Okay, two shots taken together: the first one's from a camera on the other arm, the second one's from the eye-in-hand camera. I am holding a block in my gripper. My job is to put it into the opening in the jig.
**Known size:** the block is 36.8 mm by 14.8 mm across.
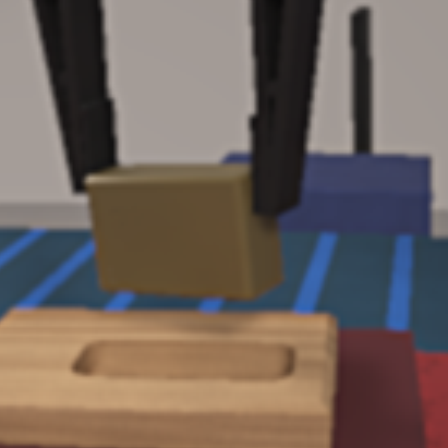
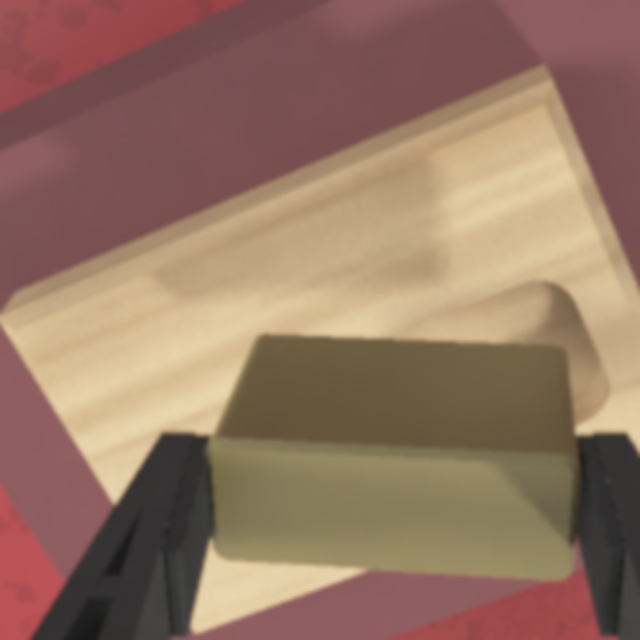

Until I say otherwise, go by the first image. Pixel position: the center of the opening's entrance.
(184, 359)
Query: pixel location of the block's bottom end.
(190, 287)
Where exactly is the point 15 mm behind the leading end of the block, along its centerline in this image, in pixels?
(182, 214)
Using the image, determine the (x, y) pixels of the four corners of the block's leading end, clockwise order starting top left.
(101, 291), (138, 274), (282, 282), (250, 301)
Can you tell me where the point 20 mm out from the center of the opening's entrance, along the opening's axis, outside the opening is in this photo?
(181, 261)
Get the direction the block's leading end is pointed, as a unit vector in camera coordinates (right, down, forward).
[0.15, 0.94, 0.30]
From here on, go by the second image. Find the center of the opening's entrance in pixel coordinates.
(434, 401)
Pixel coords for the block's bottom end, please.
(408, 392)
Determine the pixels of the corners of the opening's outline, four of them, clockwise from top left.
(246, 393), (560, 267), (622, 408), (319, 522)
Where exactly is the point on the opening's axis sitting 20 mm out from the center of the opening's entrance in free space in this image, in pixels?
(437, 487)
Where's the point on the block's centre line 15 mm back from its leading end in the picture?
(397, 463)
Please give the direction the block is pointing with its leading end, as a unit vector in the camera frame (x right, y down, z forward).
[0.09, -0.37, 0.92]
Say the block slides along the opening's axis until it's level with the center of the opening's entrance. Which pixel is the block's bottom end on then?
(409, 345)
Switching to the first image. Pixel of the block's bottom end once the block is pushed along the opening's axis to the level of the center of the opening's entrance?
(192, 344)
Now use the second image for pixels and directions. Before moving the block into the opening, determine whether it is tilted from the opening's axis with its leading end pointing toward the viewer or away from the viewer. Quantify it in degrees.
0.9 deg toward
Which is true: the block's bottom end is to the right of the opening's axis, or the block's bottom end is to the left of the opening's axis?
left
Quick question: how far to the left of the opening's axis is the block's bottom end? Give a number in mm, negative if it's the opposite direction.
+3
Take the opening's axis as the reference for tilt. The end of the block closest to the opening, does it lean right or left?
It leans right.
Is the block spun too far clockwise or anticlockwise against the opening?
clockwise
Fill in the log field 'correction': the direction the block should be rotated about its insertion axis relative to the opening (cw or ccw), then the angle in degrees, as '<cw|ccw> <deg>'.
ccw 24.3
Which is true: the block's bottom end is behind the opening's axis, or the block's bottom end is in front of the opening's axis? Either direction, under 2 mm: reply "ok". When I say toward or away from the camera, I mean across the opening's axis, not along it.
in front
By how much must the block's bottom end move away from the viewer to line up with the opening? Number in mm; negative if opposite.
+8
